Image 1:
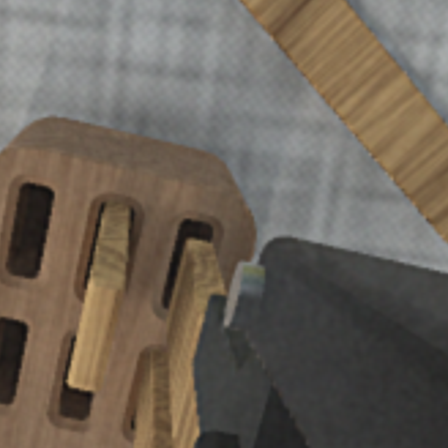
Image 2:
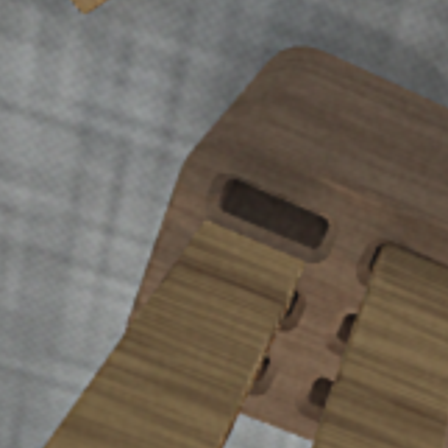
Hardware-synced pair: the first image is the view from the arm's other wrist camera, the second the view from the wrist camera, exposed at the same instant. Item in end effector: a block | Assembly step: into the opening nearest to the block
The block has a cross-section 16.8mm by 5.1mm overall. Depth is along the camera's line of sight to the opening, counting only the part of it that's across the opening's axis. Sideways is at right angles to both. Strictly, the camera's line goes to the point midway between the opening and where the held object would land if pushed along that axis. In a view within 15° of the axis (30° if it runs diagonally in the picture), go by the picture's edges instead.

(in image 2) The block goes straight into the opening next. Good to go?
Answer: Yes. It's lined up and straight, so guide it straight in.
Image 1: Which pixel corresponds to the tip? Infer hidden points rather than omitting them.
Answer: [189, 283]
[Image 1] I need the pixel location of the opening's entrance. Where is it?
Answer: [187, 269]
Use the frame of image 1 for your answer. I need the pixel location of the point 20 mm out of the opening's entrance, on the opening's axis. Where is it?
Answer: [191, 298]
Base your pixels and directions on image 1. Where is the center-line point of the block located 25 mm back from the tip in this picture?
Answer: [195, 326]
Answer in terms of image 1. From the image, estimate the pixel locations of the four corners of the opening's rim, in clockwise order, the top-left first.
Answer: [181, 218], [216, 226], [192, 317], [159, 310]
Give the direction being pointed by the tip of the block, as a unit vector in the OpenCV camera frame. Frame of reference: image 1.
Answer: [-0.01, -0.35, 0.94]
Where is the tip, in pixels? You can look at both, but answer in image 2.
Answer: [252, 251]
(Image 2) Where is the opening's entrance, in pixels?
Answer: [271, 219]
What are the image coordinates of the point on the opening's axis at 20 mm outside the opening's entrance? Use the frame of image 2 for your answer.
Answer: [235, 280]
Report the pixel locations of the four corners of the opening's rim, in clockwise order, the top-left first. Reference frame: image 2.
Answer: [224, 180], [329, 225], [315, 257], [212, 213]
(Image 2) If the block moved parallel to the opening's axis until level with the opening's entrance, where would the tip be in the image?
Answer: [270, 219]
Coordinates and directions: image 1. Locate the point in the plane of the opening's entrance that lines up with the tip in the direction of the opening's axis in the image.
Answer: [186, 268]
